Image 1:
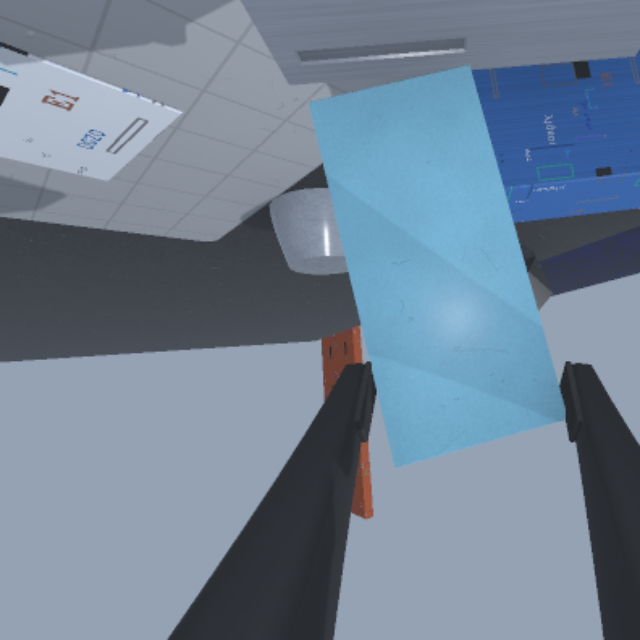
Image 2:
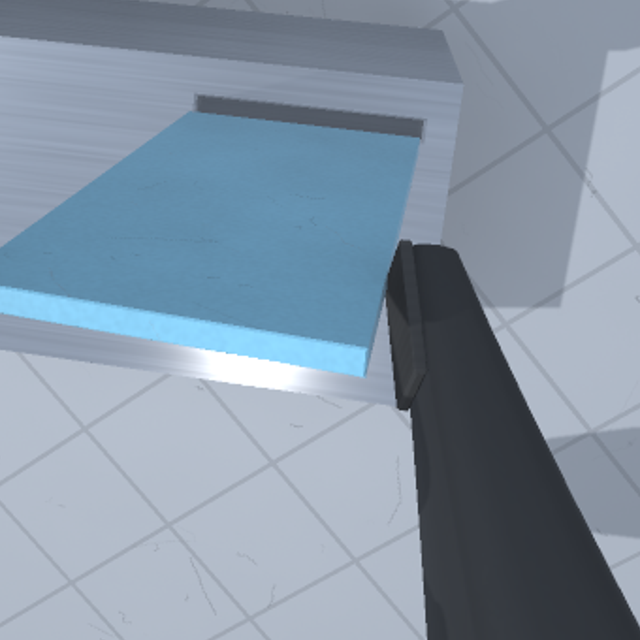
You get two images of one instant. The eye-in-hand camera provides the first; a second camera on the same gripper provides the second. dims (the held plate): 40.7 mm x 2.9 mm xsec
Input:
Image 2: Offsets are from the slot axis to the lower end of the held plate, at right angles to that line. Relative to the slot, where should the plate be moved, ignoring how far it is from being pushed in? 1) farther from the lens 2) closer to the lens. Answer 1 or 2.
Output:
1
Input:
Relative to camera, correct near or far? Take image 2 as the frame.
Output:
Far
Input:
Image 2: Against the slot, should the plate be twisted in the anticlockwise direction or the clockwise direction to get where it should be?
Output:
clockwise
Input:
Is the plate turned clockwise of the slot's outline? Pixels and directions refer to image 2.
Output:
No.
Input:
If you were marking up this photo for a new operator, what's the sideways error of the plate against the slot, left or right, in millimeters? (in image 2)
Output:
Left, 1.0 mm
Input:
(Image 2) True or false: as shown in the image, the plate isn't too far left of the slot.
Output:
False
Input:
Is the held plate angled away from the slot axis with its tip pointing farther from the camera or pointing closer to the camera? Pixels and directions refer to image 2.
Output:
Farther
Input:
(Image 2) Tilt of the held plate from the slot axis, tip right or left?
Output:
Right
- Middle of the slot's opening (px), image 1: [382, 51]
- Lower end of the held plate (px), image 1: [390, 85]
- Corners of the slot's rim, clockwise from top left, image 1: [296, 52], [464, 39], [464, 50], [302, 63]
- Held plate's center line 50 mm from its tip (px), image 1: [440, 279]
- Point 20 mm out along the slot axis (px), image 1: [389, 122]
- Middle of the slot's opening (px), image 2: [308, 118]
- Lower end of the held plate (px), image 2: [300, 131]
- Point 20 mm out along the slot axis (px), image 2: [304, 156]
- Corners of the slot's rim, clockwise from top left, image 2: [197, 96], [424, 121], [421, 140], [195, 115]
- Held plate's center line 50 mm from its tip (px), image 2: [239, 211]
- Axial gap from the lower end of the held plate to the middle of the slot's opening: 9.5 mm
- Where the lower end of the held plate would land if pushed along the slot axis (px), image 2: [302, 114]
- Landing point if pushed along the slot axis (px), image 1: [387, 53]
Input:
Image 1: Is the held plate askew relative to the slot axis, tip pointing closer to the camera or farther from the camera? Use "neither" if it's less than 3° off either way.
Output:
Closer
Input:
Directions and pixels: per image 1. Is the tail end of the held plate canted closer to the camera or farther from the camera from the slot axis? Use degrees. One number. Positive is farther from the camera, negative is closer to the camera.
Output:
+6
